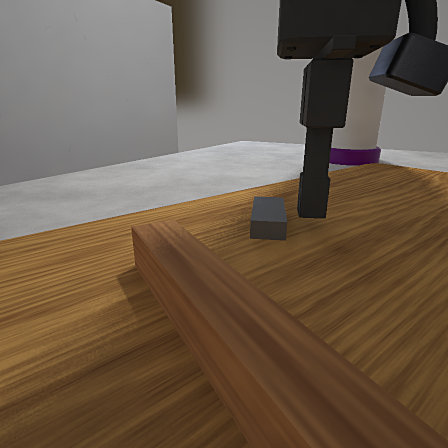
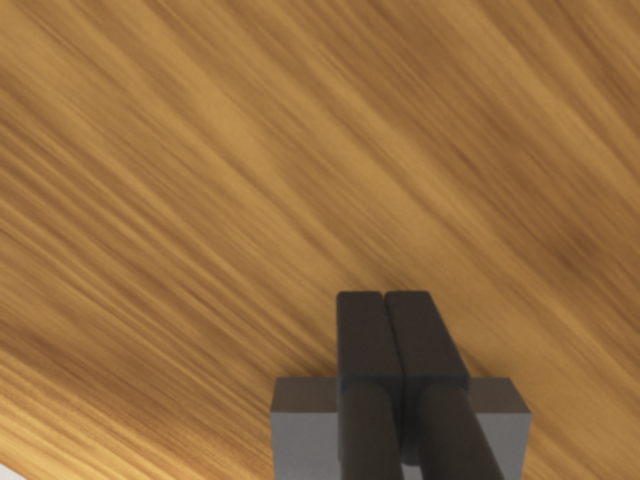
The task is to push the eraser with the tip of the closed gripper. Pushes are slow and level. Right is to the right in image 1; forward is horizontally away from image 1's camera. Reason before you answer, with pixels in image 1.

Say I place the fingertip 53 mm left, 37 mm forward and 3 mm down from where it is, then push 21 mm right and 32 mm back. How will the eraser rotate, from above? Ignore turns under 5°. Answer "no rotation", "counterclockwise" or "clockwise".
Center of mass: (268, 216)
Path: (232, 202) to (263, 215)
The line of the push goes through the center of mass.
The fingertip meets that side 48° from head-on, so it slides along it, and the force ends up left of the center of mass.
That turns it clockwise.
Answer: clockwise
